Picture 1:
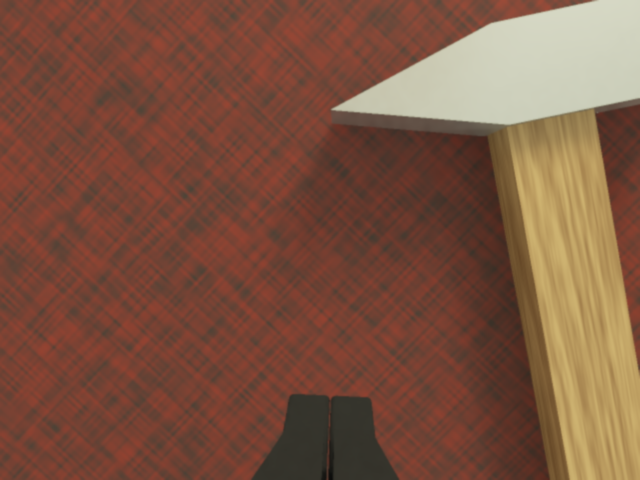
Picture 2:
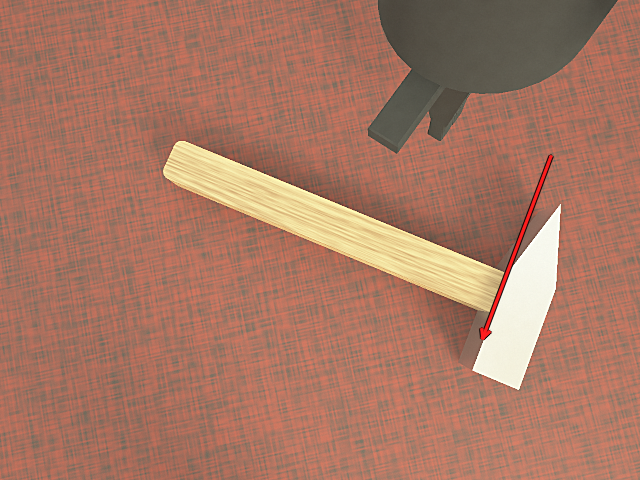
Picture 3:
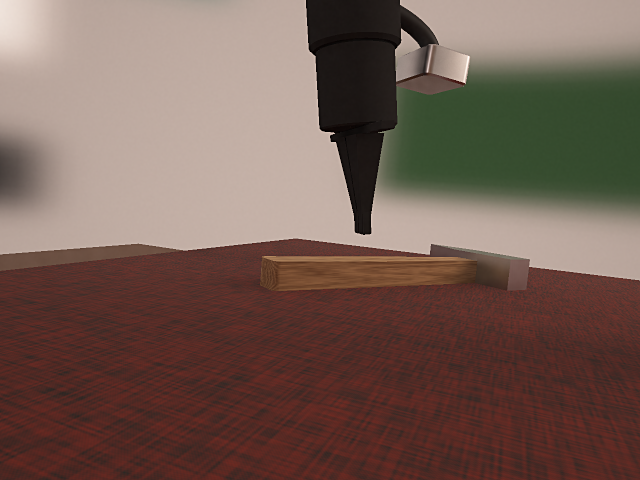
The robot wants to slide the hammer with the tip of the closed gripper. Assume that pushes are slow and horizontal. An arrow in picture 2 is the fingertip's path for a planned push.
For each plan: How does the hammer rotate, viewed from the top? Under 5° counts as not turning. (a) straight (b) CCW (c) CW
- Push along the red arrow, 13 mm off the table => a
